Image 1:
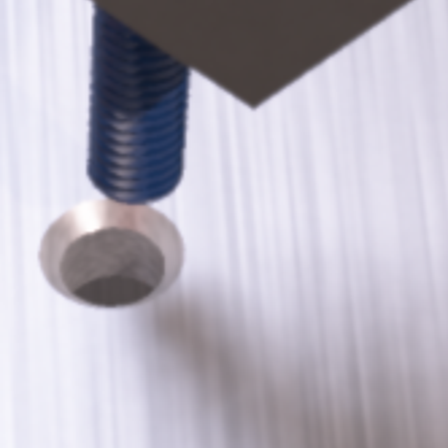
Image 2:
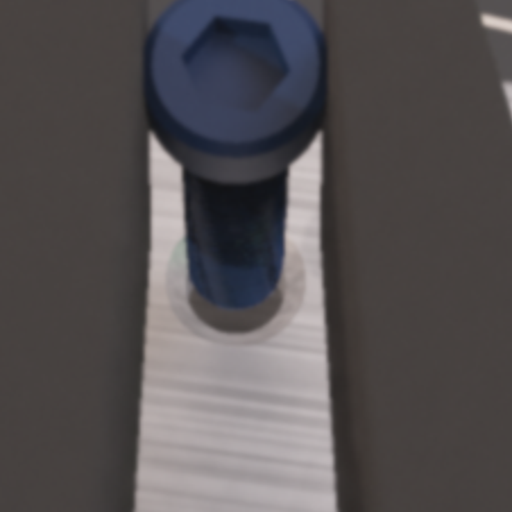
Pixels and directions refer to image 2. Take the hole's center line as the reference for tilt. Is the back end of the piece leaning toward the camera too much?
Yes
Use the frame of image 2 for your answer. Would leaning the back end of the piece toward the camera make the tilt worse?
Yes
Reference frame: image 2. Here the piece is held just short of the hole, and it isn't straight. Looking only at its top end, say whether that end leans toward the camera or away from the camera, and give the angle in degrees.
Toward the camera, 3.4°
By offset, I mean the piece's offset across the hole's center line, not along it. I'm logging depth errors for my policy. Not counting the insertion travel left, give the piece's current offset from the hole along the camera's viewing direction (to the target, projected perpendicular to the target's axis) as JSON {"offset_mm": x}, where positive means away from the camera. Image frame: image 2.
{"offset_mm": -1.6}
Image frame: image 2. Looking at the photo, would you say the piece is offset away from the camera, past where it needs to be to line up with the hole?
No
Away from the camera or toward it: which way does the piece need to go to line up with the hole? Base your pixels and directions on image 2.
away
